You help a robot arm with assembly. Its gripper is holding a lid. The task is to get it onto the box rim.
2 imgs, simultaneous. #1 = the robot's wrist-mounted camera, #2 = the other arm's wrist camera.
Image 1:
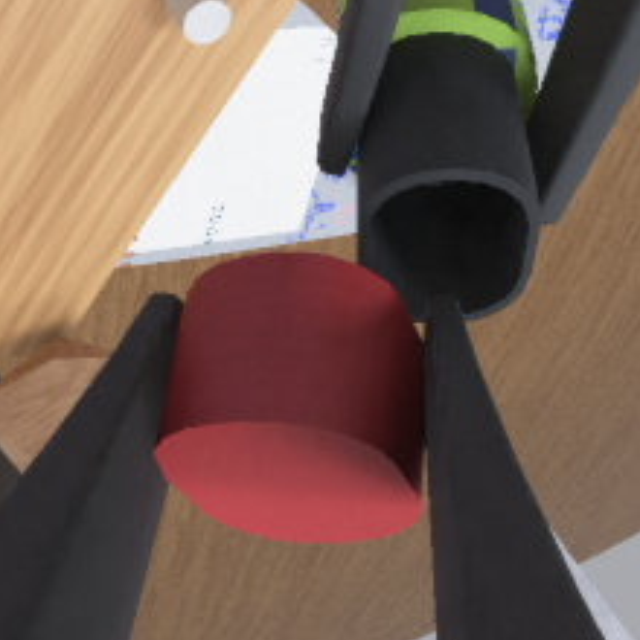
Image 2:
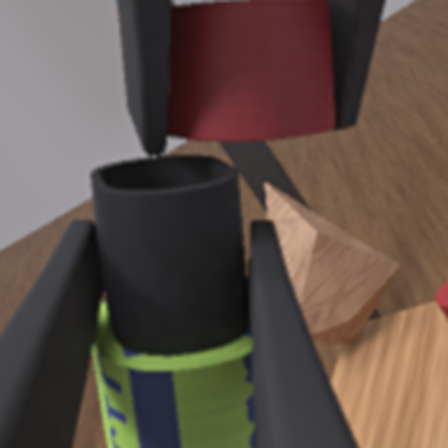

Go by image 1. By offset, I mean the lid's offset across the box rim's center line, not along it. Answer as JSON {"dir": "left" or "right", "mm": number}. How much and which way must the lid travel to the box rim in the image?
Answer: {"dir": "right", "mm": 16.7}
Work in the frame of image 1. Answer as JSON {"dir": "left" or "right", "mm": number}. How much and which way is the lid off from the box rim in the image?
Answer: {"dir": "left", "mm": 16.7}
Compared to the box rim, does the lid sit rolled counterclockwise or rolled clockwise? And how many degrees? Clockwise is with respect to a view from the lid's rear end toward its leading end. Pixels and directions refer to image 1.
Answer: Counterclockwise, 18.0 deg
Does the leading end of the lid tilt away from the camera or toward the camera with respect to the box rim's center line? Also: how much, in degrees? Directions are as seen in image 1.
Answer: Toward, 2.1 deg
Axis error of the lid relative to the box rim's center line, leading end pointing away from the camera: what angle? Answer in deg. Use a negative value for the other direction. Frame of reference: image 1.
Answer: -2.1
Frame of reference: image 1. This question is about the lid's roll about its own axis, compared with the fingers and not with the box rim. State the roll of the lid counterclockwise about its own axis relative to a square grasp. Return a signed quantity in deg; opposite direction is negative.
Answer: +18.0
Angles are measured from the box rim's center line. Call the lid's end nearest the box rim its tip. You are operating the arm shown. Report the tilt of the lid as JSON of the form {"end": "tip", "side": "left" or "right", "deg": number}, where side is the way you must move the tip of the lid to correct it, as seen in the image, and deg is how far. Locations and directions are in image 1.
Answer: {"end": "tip", "side": "left", "deg": 2.7}
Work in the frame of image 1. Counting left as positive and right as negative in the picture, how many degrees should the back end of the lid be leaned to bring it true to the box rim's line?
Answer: -2.7°
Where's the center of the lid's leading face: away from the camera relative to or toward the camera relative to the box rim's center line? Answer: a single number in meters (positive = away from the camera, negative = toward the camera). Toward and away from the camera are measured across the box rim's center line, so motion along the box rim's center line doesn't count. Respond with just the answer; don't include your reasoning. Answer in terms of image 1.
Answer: +0.0117
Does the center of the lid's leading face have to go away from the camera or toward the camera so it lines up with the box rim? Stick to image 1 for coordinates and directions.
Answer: Toward
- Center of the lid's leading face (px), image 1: (308, 333)
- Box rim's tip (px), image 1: (446, 254)
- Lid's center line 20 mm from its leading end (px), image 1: (292, 478)
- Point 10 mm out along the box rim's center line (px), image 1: (451, 323)
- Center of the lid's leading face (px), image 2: (240, 130)
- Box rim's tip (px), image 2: (161, 172)
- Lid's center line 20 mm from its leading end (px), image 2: (235, 15)
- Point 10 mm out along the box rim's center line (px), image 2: (155, 107)
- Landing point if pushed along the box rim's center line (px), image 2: (242, 147)
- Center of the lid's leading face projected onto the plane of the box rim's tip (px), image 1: (309, 314)
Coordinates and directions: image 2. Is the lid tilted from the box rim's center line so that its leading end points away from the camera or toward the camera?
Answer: Toward
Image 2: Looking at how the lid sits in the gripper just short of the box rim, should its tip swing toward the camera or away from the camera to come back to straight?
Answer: Its tip should swing 2.7° away from the camera.
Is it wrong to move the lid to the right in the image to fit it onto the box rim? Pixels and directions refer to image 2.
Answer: Yes
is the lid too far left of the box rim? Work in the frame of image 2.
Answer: no
